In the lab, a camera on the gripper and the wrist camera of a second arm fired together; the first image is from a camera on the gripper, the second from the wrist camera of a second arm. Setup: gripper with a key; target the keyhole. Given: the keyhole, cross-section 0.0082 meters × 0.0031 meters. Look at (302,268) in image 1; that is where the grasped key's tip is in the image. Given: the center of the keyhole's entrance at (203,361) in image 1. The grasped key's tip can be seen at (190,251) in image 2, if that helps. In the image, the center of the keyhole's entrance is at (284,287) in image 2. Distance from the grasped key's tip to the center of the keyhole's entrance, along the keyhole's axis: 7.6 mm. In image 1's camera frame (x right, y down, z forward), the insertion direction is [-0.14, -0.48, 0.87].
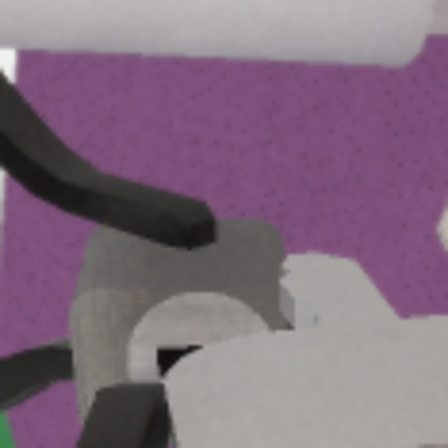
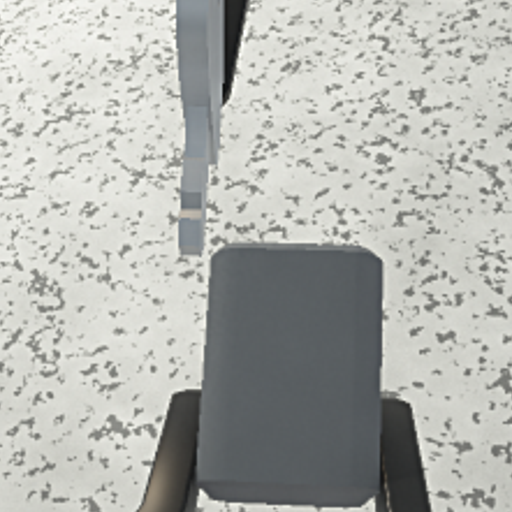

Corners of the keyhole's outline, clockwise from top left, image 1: (156,347), (247,344), (248,375), (158,377)
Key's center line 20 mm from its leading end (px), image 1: (356,355)
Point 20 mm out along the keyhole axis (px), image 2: (292,114)
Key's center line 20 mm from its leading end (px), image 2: (198,112)
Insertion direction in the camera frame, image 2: [-0.05, 0.98, -0.20]
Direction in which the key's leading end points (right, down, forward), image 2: [-0.03, 0.95, -0.31]
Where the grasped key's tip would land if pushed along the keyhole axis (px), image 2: (185,312)
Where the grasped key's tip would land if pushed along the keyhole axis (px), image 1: (296,240)

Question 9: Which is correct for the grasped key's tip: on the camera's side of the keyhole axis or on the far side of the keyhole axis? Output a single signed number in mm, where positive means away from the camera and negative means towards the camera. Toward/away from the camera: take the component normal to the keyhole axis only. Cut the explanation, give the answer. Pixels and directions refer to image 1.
-11

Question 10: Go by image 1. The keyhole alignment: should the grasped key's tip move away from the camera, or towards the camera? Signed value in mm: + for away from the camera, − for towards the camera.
11
